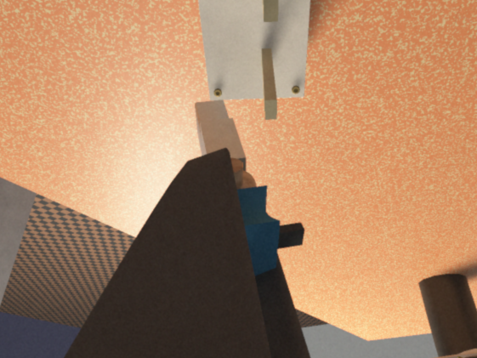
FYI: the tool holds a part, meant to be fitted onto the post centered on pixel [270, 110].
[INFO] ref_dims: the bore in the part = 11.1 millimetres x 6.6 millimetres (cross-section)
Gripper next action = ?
Tilt the part's tail end 12° left, pivoting on its leading end. Roll it 3° counterclockwise, as seen from its tail end. Move the part 27.5 mm right. Then slide it straight on.
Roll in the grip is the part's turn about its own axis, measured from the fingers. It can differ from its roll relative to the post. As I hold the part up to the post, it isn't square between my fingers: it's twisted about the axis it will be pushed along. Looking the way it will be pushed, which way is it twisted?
Clockwise
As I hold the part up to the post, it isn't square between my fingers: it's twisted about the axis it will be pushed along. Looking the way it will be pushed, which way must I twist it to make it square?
Counterclockwise
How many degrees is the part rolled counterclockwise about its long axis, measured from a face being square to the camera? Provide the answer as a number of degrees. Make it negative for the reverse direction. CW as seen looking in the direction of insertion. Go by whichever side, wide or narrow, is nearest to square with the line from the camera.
-9
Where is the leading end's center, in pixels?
(210, 117)
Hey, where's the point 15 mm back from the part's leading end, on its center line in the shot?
(215, 136)
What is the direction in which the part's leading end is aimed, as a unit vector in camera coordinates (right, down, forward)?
[-0.20, -0.67, 0.72]
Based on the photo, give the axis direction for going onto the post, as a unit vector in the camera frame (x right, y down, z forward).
[0.00, -0.68, 0.74]
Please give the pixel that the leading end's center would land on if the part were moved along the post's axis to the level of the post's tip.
(211, 108)
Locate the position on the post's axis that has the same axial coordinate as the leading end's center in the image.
(271, 119)
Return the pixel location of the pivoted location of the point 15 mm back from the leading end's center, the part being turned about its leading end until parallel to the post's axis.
(207, 136)
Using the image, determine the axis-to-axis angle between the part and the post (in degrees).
12
